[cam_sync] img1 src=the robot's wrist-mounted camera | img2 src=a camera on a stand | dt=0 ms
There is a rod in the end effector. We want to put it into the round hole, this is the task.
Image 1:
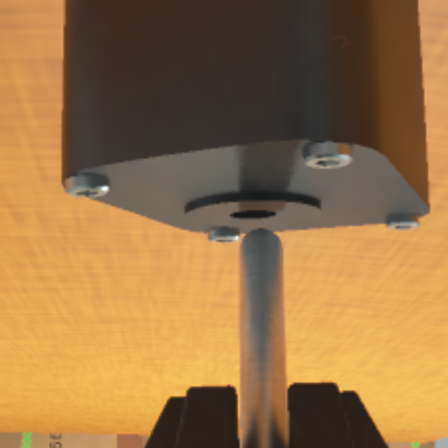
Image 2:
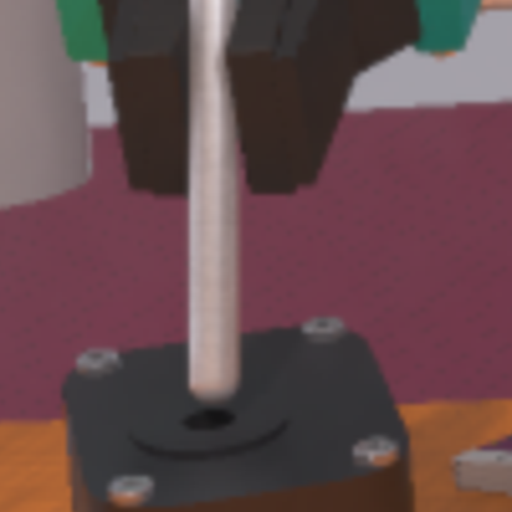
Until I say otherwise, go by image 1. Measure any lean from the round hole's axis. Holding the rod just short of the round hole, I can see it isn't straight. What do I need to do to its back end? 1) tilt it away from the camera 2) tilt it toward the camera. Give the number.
1
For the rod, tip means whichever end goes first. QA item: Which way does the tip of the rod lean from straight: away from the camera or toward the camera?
The tip leans 22° away from the camera.
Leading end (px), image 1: [260, 231]
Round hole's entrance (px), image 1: [253, 214]
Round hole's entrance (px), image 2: [209, 420]
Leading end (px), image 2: [214, 404]
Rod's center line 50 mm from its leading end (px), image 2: [214, 28]
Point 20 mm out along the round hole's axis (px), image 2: [197, 278]
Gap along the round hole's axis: 2.5 mm
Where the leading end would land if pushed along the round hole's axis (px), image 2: [215, 422]
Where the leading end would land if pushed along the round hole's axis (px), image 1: [260, 215]
